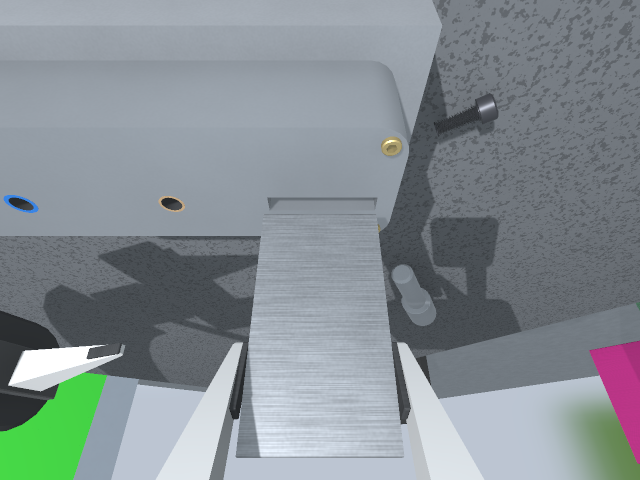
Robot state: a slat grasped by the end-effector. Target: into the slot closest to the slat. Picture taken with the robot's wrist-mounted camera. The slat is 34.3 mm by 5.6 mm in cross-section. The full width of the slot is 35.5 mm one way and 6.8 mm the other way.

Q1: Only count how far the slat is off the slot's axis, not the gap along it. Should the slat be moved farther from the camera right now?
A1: Yes
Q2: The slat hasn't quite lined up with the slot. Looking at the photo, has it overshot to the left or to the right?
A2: It has overshot to the left.
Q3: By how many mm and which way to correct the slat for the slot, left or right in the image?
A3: 0.8 mm right
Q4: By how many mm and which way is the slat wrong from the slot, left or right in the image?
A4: 0.8 mm left
